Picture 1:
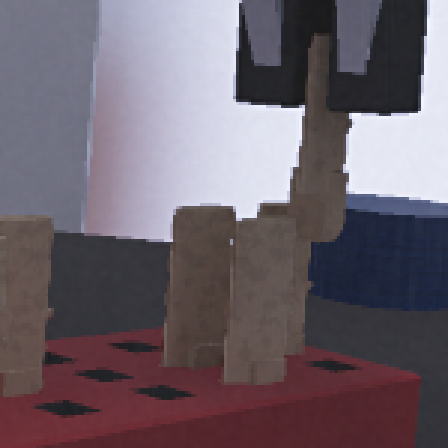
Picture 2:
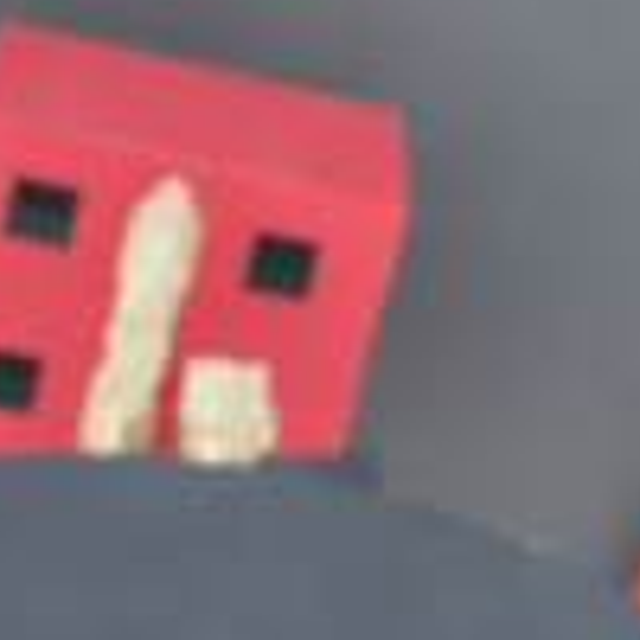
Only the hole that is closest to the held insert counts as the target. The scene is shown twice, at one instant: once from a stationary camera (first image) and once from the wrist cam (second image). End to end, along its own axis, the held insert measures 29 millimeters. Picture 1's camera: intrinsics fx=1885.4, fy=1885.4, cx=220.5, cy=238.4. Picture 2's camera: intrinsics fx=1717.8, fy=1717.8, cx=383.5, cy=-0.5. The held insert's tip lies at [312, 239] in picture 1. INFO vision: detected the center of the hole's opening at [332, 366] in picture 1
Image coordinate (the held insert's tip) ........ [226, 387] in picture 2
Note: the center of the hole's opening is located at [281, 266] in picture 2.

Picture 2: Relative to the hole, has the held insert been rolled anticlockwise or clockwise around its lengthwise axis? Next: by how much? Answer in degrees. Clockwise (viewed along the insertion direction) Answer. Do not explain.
11 degrees anticlockwise
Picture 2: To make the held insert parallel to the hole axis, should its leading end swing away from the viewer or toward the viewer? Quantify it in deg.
0 degrees
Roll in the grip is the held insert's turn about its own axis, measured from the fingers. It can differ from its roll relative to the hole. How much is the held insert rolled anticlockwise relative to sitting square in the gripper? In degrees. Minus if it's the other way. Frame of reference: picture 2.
-4
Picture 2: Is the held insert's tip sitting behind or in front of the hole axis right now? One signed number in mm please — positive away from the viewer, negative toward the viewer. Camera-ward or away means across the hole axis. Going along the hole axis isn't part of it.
2.5
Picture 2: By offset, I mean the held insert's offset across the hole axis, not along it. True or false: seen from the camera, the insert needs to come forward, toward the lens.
True
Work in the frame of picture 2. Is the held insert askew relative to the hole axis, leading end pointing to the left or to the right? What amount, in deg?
1 degree left
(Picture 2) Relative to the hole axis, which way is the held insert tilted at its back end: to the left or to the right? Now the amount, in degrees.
1 degree right
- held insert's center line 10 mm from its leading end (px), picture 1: [320, 170]
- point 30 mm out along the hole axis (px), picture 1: [351, 160]
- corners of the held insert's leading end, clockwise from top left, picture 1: [291, 237], [306, 235], [334, 240], [319, 242]
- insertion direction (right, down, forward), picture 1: [-0.08, 0.99, 0.14]
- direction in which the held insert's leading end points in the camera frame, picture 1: [-0.11, 0.98, 0.15]
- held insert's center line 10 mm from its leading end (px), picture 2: [221, 454]
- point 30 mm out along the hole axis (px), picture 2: [268, 442]
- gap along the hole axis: 18.2 mm
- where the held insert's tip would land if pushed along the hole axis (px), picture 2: [239, 286]
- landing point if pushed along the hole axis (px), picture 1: [301, 363]
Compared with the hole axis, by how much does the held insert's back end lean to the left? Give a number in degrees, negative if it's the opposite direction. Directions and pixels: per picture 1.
-1
